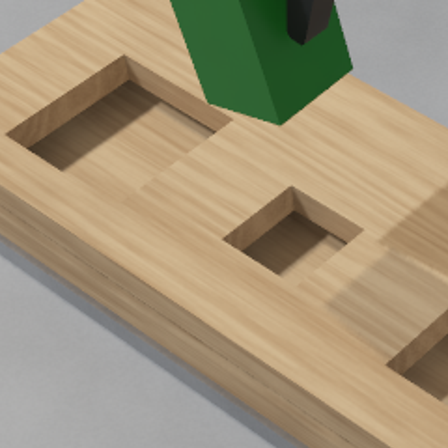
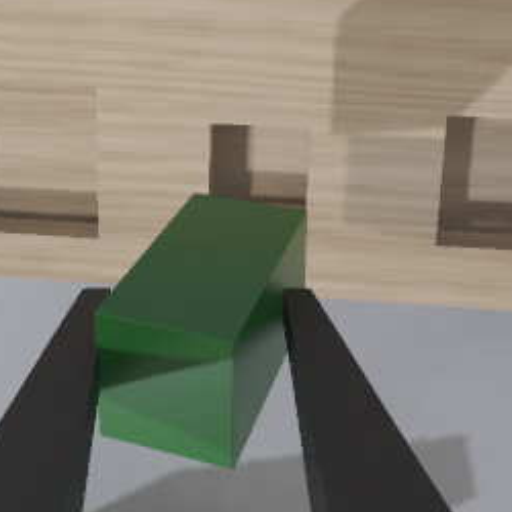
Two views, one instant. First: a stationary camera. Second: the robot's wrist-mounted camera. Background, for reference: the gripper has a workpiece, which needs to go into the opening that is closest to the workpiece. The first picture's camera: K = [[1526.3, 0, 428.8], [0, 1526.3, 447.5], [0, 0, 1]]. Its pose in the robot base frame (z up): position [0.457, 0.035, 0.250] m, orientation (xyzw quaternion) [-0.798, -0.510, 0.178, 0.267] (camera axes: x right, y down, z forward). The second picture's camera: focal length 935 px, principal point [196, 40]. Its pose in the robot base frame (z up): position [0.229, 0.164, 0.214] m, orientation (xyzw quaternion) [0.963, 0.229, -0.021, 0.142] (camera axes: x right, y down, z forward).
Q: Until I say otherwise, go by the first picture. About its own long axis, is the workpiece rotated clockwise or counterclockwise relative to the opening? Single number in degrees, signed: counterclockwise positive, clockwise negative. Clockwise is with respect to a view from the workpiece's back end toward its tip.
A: +1
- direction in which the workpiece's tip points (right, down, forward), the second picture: [0.35, -0.27, 0.90]
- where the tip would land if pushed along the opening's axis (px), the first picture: [296, 231]
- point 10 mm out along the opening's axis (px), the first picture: [288, 195]
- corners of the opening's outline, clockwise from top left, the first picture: [221, 239], [291, 185], [365, 229], [295, 286]

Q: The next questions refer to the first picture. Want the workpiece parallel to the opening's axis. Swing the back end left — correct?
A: no

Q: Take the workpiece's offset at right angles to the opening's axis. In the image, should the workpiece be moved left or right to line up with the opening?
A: Left

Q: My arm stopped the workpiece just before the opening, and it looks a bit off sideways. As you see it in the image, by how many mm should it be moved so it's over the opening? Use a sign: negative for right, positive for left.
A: +1 mm
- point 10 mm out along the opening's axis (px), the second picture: [256, 193]
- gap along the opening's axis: 34 mm

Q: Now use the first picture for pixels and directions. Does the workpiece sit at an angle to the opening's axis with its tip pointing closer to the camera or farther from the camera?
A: closer

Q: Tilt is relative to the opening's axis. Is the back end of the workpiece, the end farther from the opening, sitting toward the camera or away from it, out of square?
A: Away from it
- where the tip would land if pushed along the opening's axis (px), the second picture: [258, 167]
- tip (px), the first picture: [280, 87]
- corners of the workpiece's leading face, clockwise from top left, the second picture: [194, 191], [307, 209], [304, 315], [195, 293]
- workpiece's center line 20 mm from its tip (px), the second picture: [207, 321]
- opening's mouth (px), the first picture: [293, 234]
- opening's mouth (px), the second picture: [258, 172]
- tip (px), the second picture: [249, 253]
